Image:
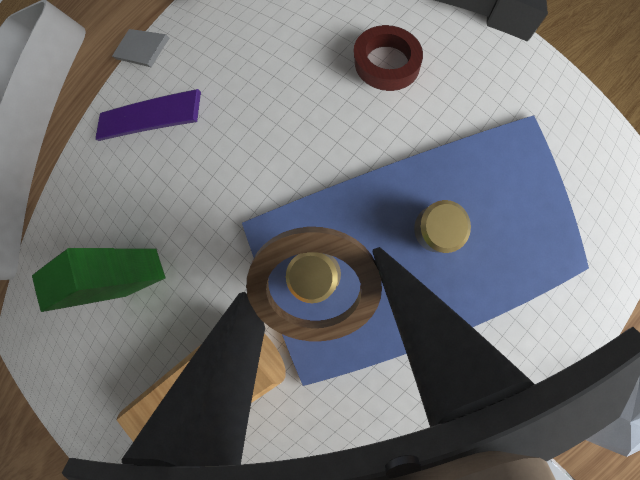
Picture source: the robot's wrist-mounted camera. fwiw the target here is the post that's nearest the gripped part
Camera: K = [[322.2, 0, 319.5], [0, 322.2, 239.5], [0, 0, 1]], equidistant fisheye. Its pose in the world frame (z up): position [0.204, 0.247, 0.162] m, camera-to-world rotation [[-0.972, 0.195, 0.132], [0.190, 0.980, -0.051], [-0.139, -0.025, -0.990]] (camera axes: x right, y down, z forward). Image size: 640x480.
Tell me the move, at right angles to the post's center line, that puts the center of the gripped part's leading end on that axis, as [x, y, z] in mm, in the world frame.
[5.4, -1.6, 0.0]
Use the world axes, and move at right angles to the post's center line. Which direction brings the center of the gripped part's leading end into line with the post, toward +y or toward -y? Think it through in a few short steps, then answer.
Move to the right ≈ -5.6 mm, along [-0.98, 0.19, 0.00]
Move toward the bottom of the picture ≈ -0.5 mm, along [0.19, 0.98, 0.00]
y: -5.6 × 0.19 + -0.5 × 0.98 = -1.6 mm
Final answer: -y
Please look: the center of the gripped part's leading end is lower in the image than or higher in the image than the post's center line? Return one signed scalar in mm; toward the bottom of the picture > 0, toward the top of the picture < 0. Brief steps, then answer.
Leading end at [314, 286], post at [310, 277]
Gap along the axis ≈ 25.6 mm
Pushed straight on, it lands at [323, 279]
Its miss has a component of 1.2 px toward the bottom of the picture
Scale that way ≈ 2.35 px/mm
Offset = 1.2 / 2.35 = 0.5 mm
Final answer: 0.5
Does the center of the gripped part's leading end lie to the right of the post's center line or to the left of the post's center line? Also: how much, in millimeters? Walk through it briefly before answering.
Leading end at [314, 286], post at [310, 277]
Gap along the axis ≈ 25.6 mm
Pushed straight on, it lands at [323, 279]
Its miss has a component of 13.0 px to the right
Scale that way ≈ 2.34 px/mm
Offset = 13.0 / 2.34 = 5.6 mm
Final answer: 5.6 mm right
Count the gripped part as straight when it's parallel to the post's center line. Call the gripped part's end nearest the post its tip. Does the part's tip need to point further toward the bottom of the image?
Yes
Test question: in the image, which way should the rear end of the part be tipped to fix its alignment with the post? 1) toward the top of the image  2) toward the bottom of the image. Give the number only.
1
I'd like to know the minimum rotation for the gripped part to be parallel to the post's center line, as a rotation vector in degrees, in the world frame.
[30, 0, 0]
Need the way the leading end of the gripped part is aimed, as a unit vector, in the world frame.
[0.00, -0.50, -0.87]
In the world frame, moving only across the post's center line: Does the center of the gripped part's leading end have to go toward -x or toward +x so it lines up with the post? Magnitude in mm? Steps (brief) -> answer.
Move to the right ≈ -5.6 mm, along [-0.98, 0.19, 0.00]
Move toward the bottom of the picture ≈ -0.5 mm, along [0.19, 0.98, 0.00]
x: -5.6 × -0.98 + -0.5 × 0.19 = 5.4 mm
Final answer: 5.4 mm +x
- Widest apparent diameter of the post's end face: 44 px
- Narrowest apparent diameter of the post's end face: 43 px
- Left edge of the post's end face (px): [289, 277]
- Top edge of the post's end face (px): [310, 255]
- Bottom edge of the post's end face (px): [310, 299]
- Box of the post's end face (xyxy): [289, 255, 332, 299]
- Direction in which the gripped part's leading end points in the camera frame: [0.02, -0.47, 0.88]
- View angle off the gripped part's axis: 36°
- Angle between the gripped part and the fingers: 6°
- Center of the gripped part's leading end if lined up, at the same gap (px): [298, 284]
